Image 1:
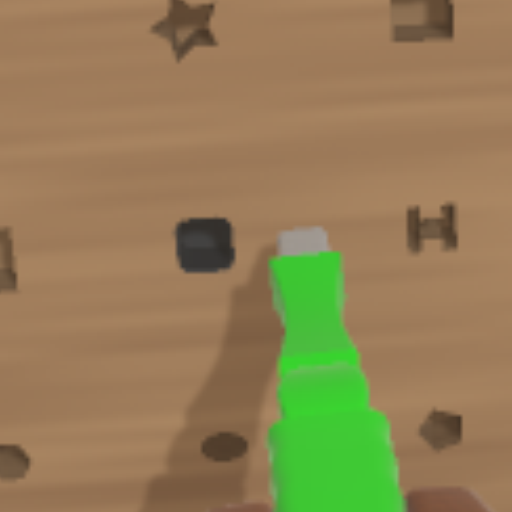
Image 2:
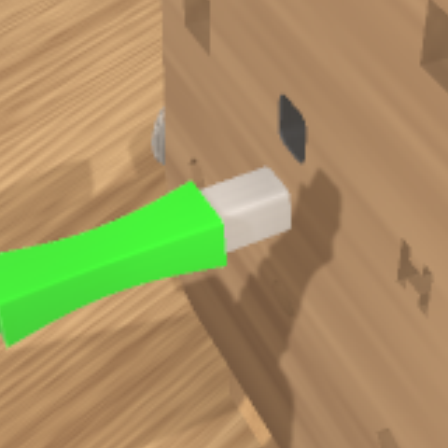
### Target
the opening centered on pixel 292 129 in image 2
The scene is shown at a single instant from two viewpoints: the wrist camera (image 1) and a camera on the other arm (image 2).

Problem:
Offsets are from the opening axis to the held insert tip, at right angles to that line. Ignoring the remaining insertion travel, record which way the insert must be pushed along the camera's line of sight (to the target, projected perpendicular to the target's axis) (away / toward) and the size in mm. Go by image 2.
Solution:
Away, 9.5 mm
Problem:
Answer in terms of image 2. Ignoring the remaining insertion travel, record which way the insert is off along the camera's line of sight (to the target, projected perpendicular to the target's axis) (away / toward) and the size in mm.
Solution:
Toward, 9.5 mm
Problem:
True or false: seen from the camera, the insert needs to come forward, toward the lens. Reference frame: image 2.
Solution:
False
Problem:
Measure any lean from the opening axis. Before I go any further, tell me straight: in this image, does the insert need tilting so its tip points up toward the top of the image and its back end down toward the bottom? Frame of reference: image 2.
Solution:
No
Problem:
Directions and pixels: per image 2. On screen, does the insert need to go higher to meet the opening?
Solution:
Yes
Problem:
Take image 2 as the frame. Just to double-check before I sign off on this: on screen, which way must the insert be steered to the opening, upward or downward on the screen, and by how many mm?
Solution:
Upward, 6.8 mm
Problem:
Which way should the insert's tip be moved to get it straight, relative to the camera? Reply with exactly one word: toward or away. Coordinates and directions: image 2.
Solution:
away
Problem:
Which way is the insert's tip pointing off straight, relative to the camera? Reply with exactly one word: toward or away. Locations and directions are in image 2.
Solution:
toward
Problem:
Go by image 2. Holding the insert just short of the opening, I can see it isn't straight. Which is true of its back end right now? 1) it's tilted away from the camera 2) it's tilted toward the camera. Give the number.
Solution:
1
